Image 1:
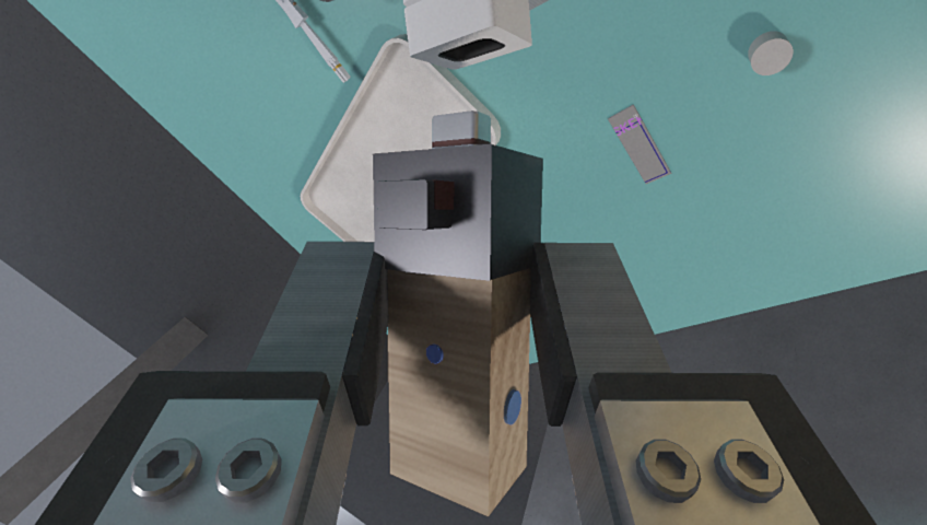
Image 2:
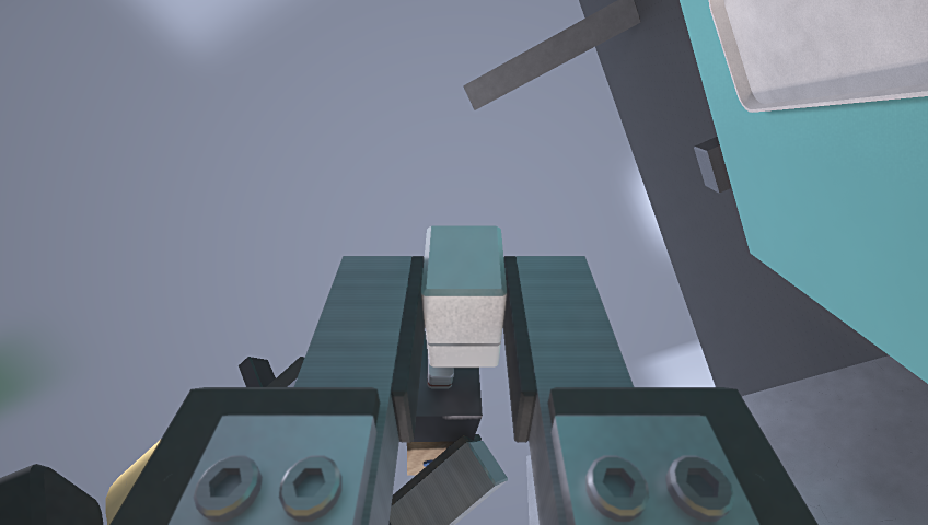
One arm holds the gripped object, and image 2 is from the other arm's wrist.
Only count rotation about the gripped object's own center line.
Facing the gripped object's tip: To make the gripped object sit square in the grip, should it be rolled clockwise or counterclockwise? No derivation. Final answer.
Counterclockwise
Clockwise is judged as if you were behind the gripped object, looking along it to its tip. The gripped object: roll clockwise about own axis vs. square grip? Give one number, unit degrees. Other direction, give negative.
-32
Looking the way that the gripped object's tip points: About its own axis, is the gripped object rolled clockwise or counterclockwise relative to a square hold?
Counterclockwise
